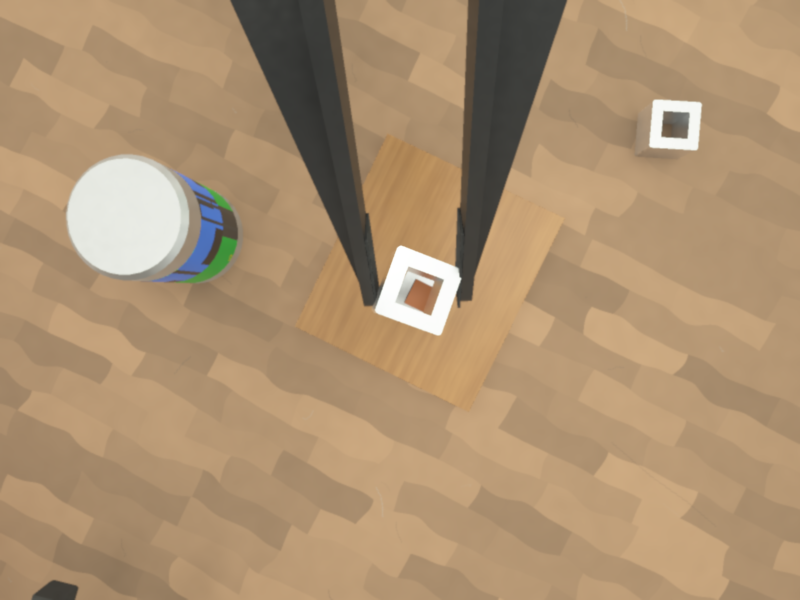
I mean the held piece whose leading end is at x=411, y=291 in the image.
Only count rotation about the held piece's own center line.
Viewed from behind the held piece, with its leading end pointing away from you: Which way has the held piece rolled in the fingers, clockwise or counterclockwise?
Clockwise
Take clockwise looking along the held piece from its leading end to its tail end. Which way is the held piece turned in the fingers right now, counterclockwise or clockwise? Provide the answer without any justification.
Counterclockwise
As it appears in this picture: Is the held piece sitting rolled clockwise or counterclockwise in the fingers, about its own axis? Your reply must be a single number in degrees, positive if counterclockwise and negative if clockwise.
-23
